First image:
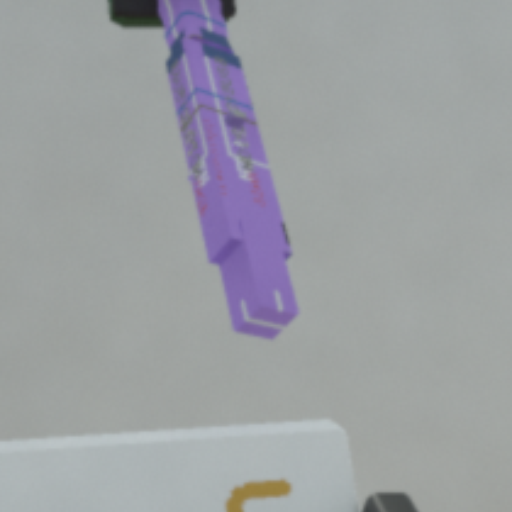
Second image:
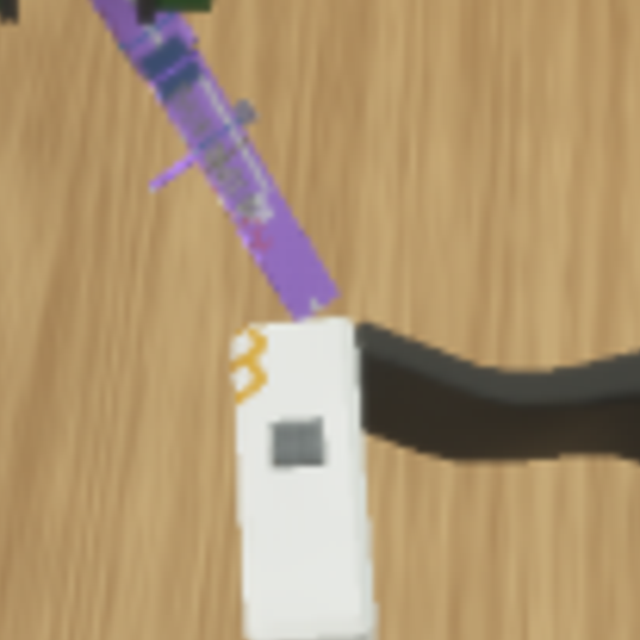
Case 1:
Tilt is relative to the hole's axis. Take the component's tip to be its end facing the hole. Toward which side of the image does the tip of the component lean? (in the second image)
Right
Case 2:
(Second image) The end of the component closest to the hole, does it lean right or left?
It leans right.
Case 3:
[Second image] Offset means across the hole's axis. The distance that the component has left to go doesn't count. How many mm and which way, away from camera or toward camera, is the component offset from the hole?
10.4 mm away from the camera.
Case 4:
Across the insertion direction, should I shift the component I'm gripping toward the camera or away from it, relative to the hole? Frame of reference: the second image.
I should shift it toward the camera.
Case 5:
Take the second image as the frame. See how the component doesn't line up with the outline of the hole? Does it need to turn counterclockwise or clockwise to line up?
clockwise
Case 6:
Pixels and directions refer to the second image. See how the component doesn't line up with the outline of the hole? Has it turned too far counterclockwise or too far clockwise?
counterclockwise
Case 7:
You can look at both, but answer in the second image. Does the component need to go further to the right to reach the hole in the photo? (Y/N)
N
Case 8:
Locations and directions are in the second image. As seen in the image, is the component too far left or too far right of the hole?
Too far right
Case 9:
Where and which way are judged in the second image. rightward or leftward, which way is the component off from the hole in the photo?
rightward
